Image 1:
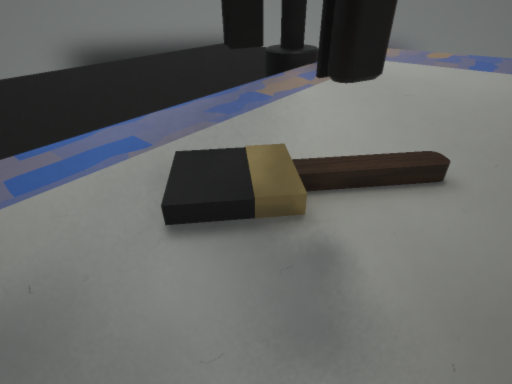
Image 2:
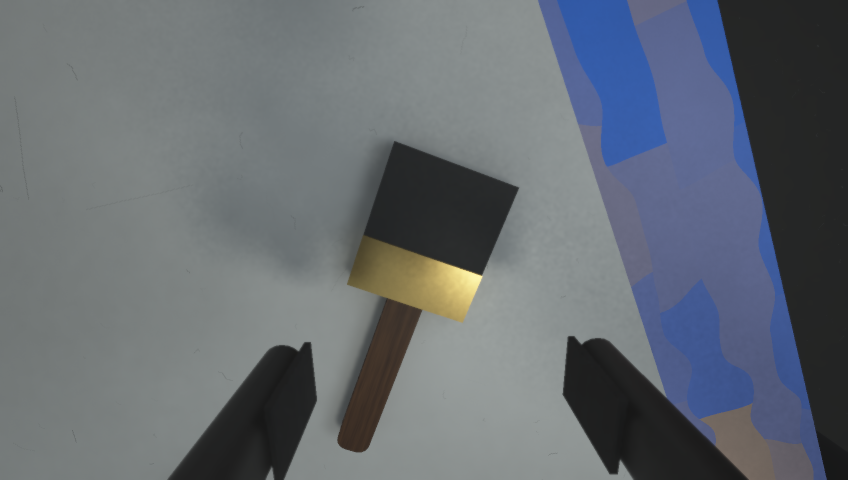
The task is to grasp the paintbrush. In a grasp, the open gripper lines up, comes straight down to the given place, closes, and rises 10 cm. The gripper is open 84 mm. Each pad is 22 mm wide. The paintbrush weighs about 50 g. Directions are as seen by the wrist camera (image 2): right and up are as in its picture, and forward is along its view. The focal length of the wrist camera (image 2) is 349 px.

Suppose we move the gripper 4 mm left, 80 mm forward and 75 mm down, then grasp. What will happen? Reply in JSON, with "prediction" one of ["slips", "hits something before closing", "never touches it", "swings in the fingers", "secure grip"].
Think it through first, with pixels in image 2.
Open fingertips: [352, 450] and [501, 446]
Their height above the table: 8 mm
Way in: a finger hits the paintbrush at [346, 439].
Answer: {"prediction": "hits something before closing"}
